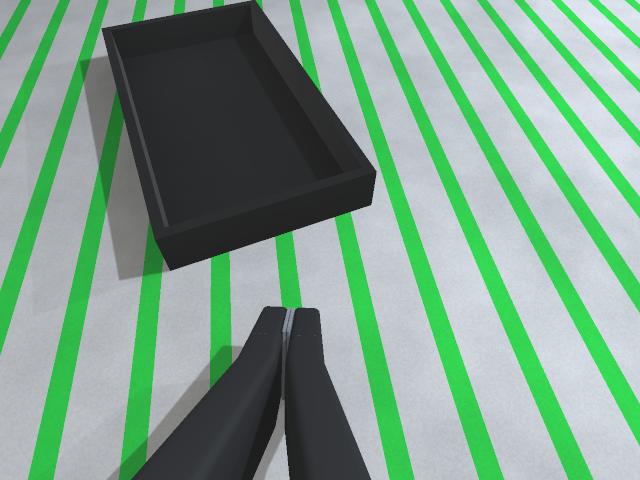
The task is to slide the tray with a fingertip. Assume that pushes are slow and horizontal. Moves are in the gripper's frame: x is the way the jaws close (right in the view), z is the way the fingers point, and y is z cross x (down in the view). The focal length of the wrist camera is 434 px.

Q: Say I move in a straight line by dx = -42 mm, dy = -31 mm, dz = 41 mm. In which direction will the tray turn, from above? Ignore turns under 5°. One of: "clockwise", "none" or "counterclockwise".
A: clockwise

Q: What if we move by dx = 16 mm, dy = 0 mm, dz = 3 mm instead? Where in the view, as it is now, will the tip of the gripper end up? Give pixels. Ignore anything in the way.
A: (342, 336)

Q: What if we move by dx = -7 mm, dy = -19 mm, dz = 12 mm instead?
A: (271, 264)

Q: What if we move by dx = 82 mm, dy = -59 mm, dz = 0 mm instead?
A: (606, 153)

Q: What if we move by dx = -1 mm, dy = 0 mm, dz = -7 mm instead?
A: (283, 352)
